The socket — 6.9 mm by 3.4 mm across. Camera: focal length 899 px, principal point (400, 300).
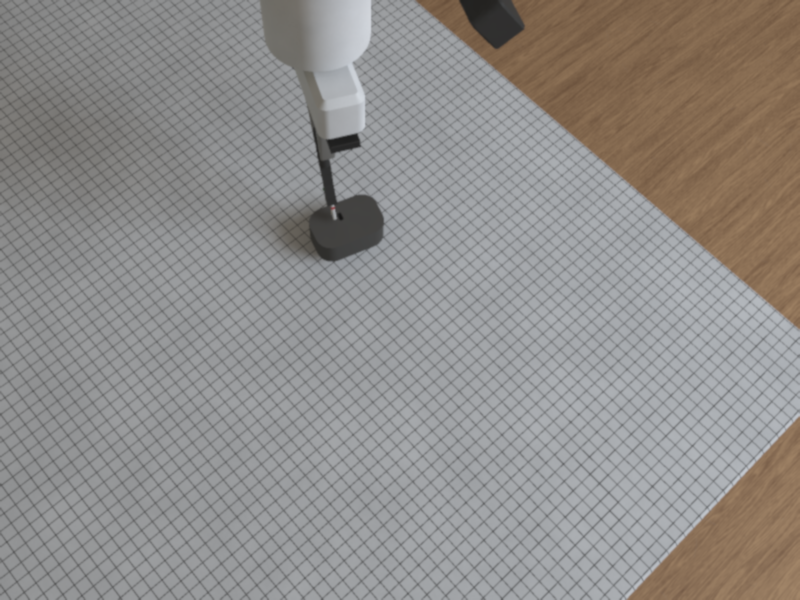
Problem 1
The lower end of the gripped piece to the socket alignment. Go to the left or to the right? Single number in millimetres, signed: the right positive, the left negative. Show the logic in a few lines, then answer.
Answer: Tip at (334, 217), socket at (340, 216)
Gap along the axis ≈ 2.4 mm
Pushed straight in, it lands at (334, 218)
Its miss has a component of 6.1 px to the left
Scale that way ≈ 1.36 px/mm
Offset = 6.1 / 1.36 = 4.5 mm
So: 4.5
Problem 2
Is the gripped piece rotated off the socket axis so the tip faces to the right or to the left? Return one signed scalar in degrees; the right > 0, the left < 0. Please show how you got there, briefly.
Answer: Tip at (334, 217)
50 mm back along its center line: (324, 163)
If it were straight, that would be at (332, 179)
The difference has a component of 7.0 px to the left
At about 1.45 px/mm, that's 7.0 / 1.45 = 4.8 mm
Its tail end leans asin(4.8 / 50) = 6° that way, so its tip points to the right
So: 6
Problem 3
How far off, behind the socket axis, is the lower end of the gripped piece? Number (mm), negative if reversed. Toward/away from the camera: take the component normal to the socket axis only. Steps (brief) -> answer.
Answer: Tip at (334, 217), socket at (340, 216)
Gap along the axis ≈ 2.4 mm
Pushed straight in, it lands at (334, 218)
Its miss has a component of 1.9 px toward the viewer
Scale that way ≈ 1.17 px/mm
Offset = 1.9 / 1.17 = 1.6 mm
So: -1.6
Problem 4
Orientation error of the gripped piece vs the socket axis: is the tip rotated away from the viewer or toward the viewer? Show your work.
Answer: If it were straight, the gripped piece would be seen about 31° from end-on
It's seen about 48° from end-on
Its tail end leans 48 - 31 = 17° away from the viewer, so its tip points toward the viewer
So: toward
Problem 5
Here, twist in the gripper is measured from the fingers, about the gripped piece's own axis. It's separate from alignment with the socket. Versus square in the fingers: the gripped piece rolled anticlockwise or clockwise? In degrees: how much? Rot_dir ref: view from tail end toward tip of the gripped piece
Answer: Can't tell exactly from this view: probably between 23° clockwise and 11° anticlockwise. A closer look or another angle would help.
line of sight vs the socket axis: 31°
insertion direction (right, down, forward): [-0.04, 0.43, 0.90]
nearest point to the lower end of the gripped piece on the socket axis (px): (340, 214)
